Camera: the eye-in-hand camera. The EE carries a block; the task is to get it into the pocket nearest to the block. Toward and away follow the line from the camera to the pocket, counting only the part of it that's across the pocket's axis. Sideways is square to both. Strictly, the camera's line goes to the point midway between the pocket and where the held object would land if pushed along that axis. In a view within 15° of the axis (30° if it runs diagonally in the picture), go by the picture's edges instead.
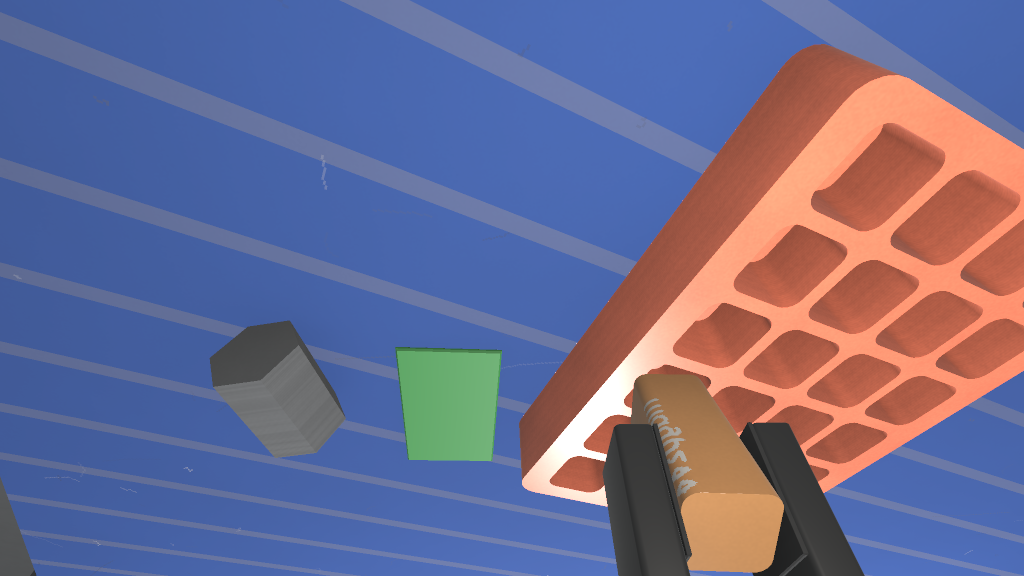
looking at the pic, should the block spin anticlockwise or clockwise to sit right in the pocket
clockwise
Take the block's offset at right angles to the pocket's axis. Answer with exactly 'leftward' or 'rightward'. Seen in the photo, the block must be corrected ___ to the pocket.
rightward
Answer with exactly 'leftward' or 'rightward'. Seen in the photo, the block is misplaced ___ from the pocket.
leftward
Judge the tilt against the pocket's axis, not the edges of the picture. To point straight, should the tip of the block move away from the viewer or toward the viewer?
toward
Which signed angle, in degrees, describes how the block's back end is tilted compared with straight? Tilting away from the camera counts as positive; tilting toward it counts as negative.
-21.1°
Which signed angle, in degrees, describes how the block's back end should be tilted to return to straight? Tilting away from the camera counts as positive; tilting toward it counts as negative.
+21.1°
